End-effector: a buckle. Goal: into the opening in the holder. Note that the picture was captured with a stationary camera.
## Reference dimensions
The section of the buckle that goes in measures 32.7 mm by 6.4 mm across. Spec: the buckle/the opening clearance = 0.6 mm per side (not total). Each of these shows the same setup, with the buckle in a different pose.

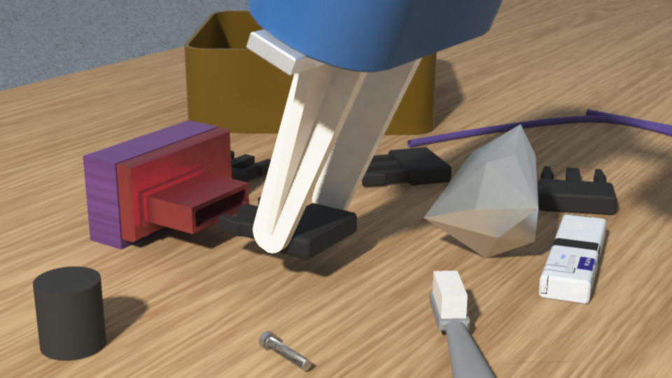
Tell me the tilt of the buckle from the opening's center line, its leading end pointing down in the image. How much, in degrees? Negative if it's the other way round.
0.0

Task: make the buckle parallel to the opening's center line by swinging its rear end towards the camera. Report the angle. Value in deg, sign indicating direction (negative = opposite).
0.0

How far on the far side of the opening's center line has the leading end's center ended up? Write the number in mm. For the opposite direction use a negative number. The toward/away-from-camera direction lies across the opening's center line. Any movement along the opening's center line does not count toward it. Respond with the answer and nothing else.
0.0

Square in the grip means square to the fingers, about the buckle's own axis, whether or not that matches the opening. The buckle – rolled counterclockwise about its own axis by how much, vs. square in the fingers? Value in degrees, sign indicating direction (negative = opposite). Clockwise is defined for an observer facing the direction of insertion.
0.0
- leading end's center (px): (241, 212)
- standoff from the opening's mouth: 10.9 mm

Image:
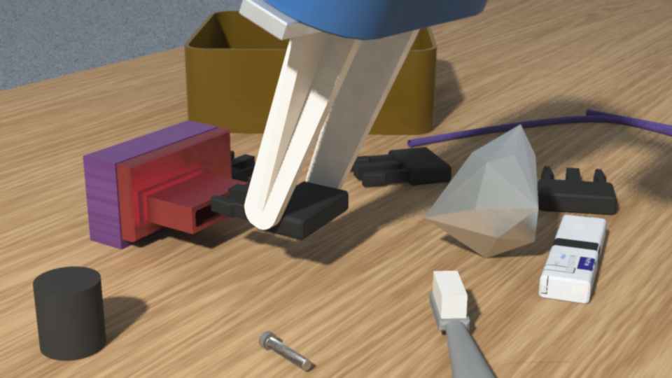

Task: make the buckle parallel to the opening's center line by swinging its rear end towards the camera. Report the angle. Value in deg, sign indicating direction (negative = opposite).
2.2

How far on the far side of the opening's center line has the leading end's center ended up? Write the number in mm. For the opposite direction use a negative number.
-3.2

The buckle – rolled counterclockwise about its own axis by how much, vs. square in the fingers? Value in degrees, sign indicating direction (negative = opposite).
4.3
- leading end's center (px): (232, 192)
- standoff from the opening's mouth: 6.1 mm

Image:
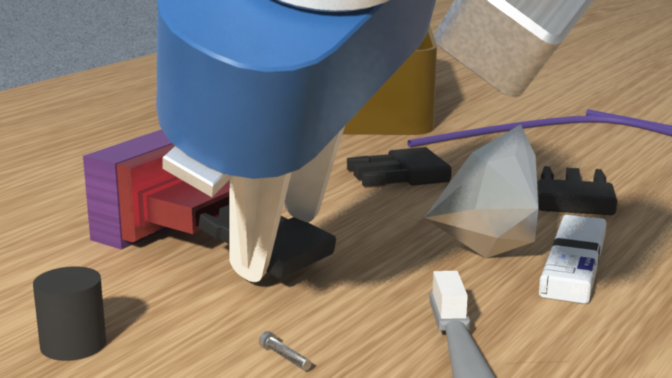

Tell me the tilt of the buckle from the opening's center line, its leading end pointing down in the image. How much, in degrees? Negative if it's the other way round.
-10.8

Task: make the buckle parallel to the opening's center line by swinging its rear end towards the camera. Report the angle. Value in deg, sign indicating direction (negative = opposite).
2.2

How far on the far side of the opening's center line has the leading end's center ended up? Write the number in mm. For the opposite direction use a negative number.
-4.3

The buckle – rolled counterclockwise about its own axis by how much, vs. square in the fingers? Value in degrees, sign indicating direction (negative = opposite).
-22.0
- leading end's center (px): (223, 212)
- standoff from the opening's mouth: 4.9 mm

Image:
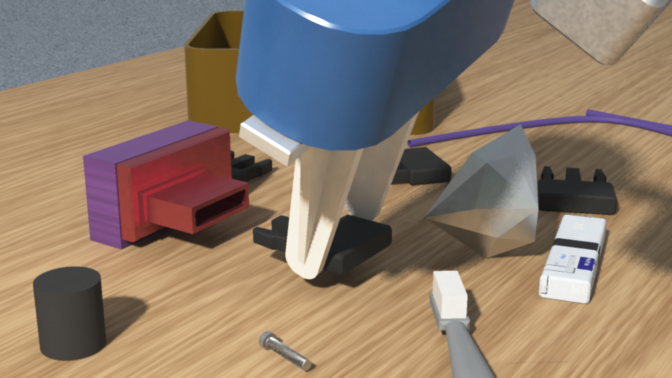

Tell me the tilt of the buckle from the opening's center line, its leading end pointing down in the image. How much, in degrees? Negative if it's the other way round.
-1.2

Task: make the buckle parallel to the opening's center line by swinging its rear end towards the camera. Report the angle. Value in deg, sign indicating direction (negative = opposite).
-2.2

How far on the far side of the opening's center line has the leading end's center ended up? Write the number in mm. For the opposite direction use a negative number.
5.6

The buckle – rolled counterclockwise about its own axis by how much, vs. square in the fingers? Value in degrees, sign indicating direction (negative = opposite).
-13.2
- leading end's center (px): (275, 224)
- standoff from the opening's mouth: 25.6 mm

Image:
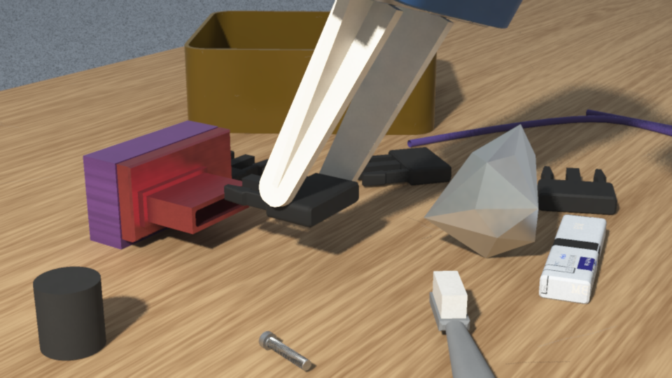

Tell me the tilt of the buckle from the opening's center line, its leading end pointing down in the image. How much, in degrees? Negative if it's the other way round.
-0.4

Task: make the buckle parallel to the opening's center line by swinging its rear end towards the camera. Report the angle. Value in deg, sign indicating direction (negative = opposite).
-0.8

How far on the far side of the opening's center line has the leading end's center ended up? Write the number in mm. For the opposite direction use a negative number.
6.4

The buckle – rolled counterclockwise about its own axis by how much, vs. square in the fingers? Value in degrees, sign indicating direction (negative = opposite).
15.4
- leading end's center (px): (246, 182)
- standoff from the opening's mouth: 4.9 mm

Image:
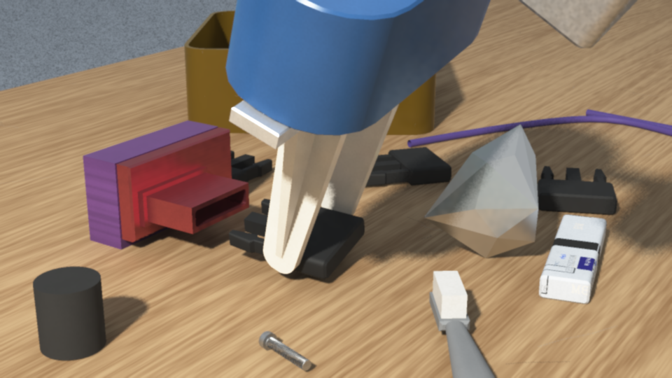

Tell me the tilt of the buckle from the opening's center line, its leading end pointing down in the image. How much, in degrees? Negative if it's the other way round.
-0.8

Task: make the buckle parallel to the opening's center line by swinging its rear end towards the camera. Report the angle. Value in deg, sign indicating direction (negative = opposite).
7.8

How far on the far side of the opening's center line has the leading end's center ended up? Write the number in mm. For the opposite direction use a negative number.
4.6

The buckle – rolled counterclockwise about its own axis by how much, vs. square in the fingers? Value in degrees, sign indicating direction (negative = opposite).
-0.3
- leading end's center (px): (247, 221)
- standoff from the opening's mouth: 11.9 mm

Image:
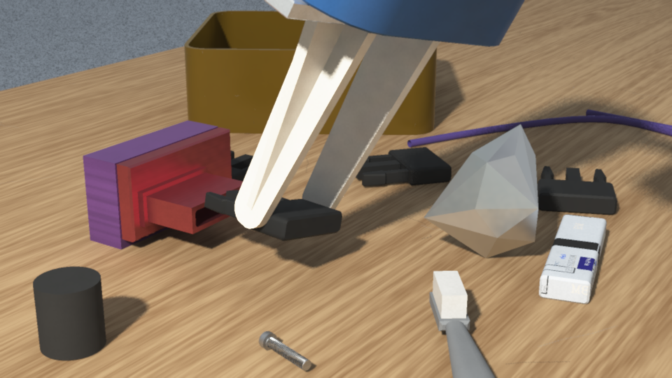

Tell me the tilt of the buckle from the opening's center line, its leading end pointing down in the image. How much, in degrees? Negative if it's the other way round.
-3.8

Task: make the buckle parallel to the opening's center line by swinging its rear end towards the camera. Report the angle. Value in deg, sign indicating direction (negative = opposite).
-4.8

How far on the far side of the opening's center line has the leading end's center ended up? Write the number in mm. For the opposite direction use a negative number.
-3.9

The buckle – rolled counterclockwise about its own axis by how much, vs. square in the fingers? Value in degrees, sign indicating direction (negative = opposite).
0.0
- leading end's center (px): (230, 197)
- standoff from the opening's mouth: 6.0 mm

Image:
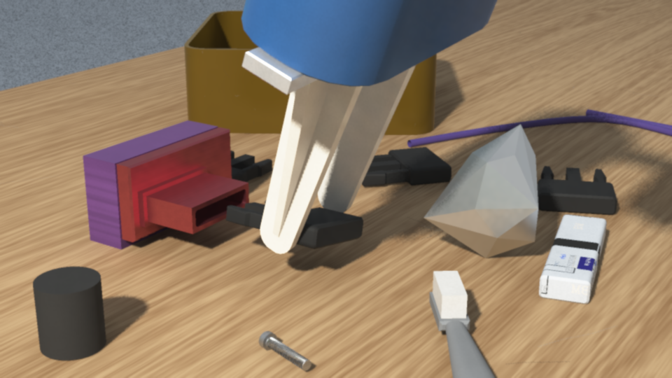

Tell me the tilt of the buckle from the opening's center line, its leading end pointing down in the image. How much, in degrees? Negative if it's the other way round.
0.0

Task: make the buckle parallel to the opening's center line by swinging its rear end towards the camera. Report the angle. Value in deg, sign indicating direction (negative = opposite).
0.0

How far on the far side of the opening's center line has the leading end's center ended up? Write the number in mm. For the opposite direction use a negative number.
3.6

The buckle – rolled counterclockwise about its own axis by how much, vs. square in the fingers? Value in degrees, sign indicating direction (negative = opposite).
-16.6
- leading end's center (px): (248, 209)
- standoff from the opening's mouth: 11.5 mm
